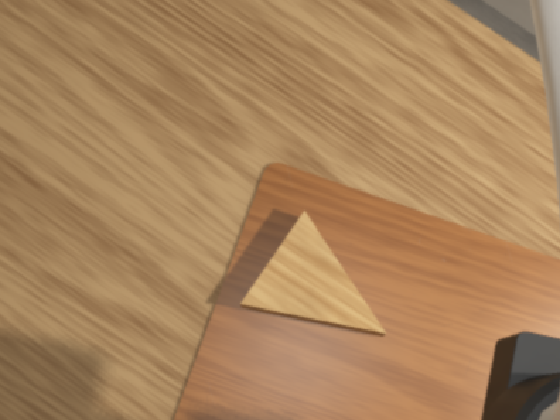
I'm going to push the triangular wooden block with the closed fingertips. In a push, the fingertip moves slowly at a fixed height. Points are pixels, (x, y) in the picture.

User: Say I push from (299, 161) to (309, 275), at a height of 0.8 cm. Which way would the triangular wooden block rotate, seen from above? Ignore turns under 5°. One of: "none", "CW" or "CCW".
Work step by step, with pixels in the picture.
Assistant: In the picture, it goes mostly down.
The center of mass is at (309, 284).
The push's line passes through the center of mass.
Pushing down, through the center of mass, slides it with almost no turn.
Answer: none
